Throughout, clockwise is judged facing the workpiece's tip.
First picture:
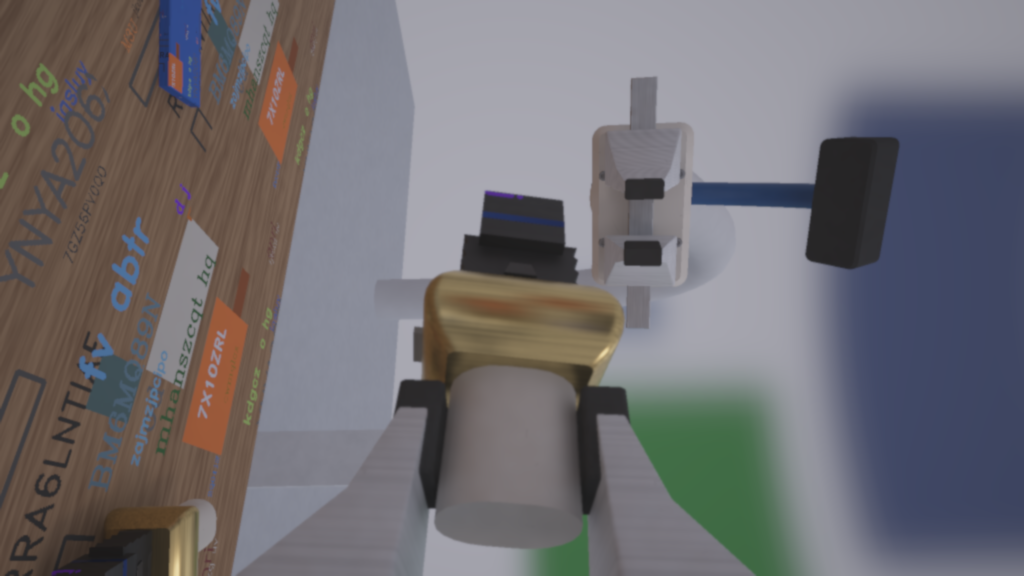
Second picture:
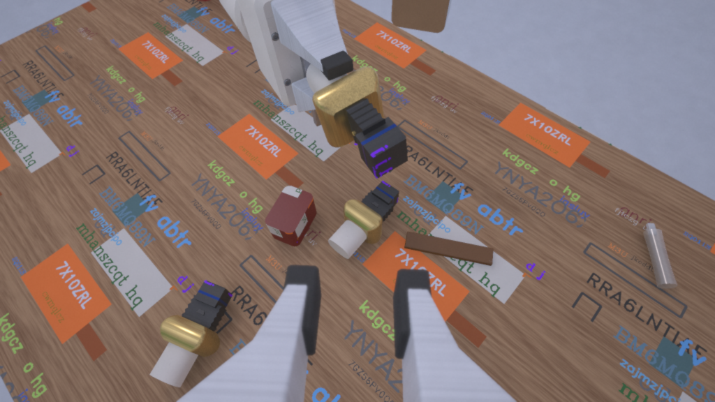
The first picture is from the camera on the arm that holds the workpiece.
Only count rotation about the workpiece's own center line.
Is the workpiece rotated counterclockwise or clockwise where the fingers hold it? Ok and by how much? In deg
7° counterclockwise

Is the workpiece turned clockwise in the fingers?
No
